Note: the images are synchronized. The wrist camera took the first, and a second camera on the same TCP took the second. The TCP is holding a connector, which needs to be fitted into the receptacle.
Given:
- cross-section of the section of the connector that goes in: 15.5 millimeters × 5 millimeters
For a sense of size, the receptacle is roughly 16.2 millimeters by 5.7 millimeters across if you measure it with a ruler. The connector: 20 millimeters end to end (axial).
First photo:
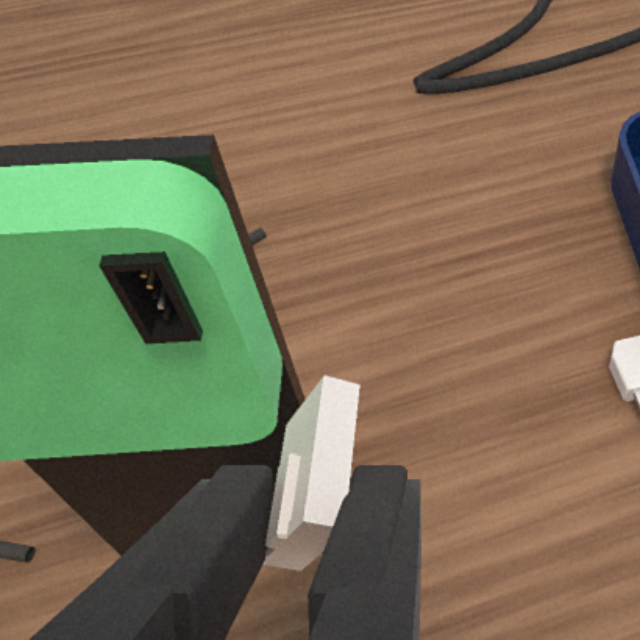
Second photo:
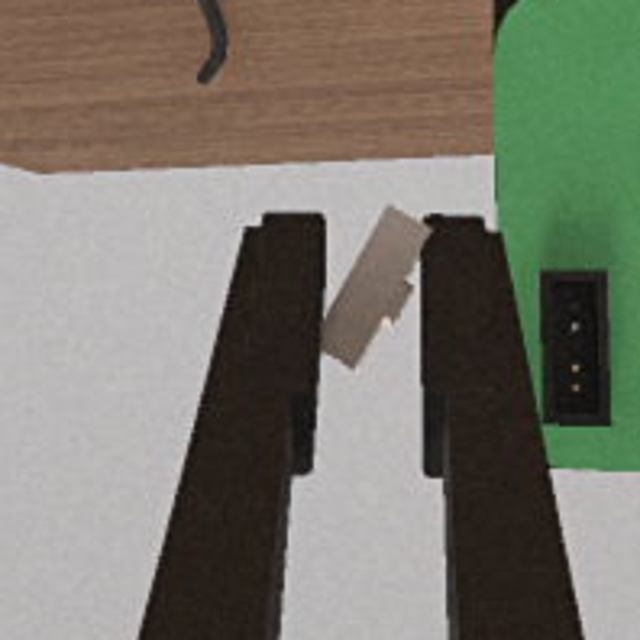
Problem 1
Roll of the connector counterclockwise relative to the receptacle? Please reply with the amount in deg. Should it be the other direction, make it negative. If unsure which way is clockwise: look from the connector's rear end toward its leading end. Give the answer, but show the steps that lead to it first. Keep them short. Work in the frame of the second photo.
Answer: Across its leading end, its midline runs from (353, 290) to (390, 312)
Matched to the receptacle, that would run from (351, 301) to (393, 301)
So it's rolled about 29° clockwise
Final answer: -29

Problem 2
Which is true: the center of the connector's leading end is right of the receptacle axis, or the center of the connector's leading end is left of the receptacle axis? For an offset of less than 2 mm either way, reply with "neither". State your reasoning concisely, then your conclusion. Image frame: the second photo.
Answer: Leading end at (372, 301), receptacle at (575, 346)
Gap along the axis ≈ 15.6 mm
Pushed straight in, it lands at (381, 310)
Its miss has a component of 193.1 px left
Scale that way ≈ 7.88 px/mm
Offset = 193.1 / 7.88 = 24.5 mm
Final answer: left

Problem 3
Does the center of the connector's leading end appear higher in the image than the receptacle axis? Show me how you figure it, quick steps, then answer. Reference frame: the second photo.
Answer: Leading end at (372, 301), receptacle at (575, 346)
Gap along the axis ≈ 15.6 mm
Pushed straight in, it lands at (381, 310)
Its miss has a component of 36.8 px up in the image
Scale that way ≈ 8.13 px/mm
Offset = 36.8 / 8.13 = 4.5 mm
Final answer: yes

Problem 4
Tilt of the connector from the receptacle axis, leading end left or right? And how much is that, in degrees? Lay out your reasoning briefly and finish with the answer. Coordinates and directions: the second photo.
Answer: Leading end at (372, 301)
10 mm back along its center line: (371, 294)
If it were straight, that would be at (365, 295)
The difference has a component of 6.4 px right
At about 8.82 px/mm, that's 6.4 / 8.82 = 0.7 mm
Its rear end leans asin(0.7 / 10) = 4° that way, so its leading end points left
Final answer: left, 4°

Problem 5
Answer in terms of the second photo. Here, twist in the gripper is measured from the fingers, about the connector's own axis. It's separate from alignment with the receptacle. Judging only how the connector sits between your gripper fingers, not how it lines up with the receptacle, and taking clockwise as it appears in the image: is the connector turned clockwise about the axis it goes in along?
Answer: Yes

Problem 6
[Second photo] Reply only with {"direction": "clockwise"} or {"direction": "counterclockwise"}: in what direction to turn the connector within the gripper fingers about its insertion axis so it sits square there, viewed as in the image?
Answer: {"direction": "counterclockwise"}

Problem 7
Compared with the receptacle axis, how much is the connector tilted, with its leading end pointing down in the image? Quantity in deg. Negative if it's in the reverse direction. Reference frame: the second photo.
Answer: 1
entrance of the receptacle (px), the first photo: (153, 305)
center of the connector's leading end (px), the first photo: (321, 403)
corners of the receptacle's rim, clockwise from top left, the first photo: (112, 271), (155, 269), (189, 336), (151, 338)
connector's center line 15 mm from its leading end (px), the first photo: (307, 509)
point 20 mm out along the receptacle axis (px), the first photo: (123, 429)
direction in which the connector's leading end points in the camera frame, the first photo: [0.00, -0.78, 0.63]
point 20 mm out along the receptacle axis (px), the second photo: (582, 338)
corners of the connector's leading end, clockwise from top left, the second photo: (385, 233), (422, 254), (357, 371), (321, 349)
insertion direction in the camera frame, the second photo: [0.07, 0.31, 0.95]
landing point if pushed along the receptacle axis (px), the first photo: (327, 312)

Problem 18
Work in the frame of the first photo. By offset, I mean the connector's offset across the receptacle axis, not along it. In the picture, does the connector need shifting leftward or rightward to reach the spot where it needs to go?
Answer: It needs shifting leftward.

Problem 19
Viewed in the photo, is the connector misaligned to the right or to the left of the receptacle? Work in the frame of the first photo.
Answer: Right
